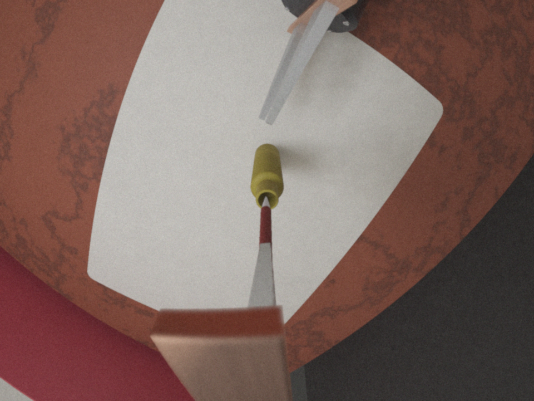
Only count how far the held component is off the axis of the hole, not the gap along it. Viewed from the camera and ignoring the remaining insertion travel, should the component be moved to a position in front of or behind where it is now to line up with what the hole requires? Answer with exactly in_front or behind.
behind
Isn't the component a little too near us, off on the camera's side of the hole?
Yes
